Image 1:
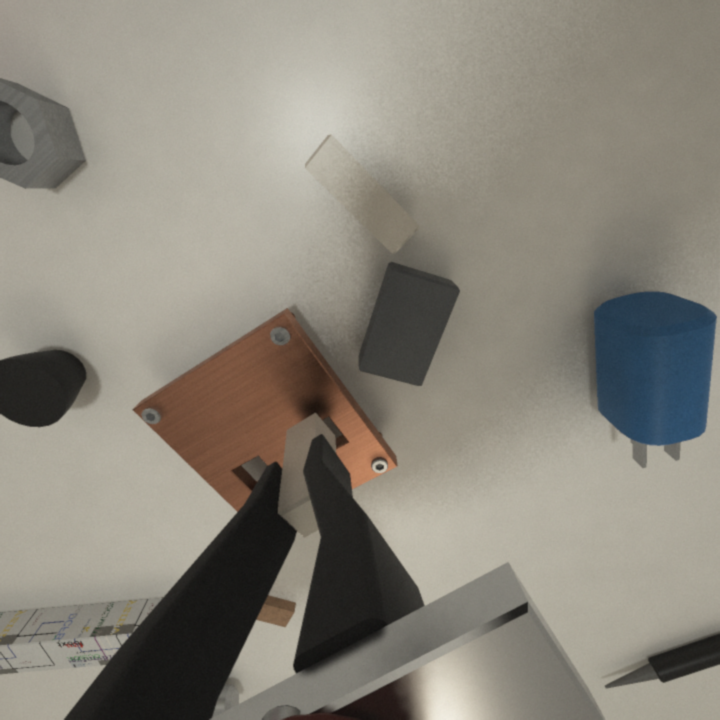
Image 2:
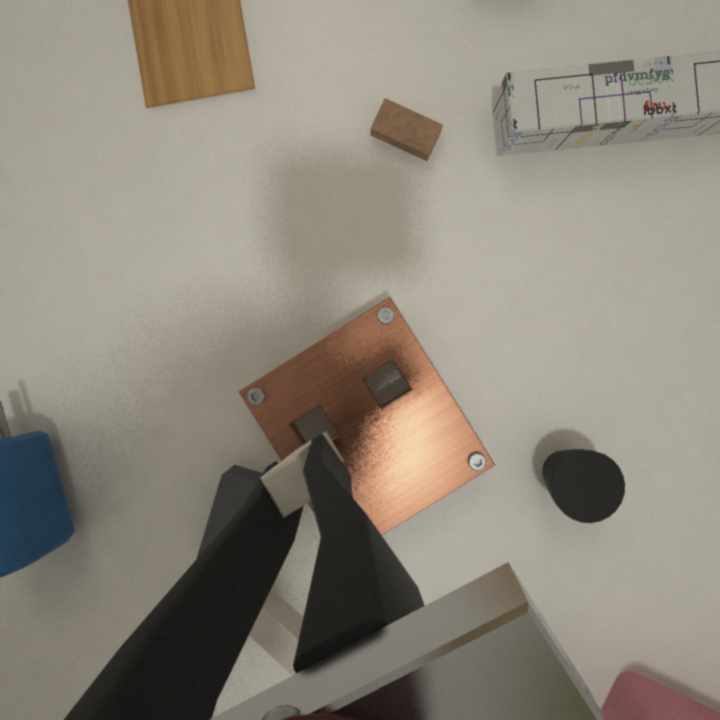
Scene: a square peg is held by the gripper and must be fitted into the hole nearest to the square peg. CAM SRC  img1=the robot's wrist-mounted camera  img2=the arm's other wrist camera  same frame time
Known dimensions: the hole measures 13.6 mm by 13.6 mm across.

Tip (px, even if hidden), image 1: [311, 431]
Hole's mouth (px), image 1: [323, 437]
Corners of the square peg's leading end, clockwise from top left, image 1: [290, 428], [314, 414], [331, 433], [307, 447]
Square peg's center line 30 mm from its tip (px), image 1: [310, 492]
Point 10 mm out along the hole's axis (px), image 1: [321, 454]
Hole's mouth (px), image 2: [313, 429]
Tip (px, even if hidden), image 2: [321, 453]
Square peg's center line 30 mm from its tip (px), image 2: [299, 477]
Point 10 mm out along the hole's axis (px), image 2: [309, 435]
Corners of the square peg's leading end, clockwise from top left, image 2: [301, 448], [325, 434], [340, 459], [316, 473]
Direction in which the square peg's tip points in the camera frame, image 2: [0.10, 0.03, 0.99]
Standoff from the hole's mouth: 6.5 mm
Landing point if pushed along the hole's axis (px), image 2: [323, 449]
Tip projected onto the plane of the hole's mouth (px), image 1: [313, 421]

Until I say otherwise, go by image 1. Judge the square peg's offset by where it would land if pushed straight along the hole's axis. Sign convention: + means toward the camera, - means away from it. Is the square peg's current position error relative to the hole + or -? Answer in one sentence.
The error is +.

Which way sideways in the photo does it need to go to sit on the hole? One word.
right

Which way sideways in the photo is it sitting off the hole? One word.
left

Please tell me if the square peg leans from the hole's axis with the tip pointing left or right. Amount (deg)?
Left, 5.2°

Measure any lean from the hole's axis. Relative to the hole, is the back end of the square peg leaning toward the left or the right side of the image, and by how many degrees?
Toward the right side, 5.2 degrees

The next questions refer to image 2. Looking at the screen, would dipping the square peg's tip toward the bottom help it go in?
No

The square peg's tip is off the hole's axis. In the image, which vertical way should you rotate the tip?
Up
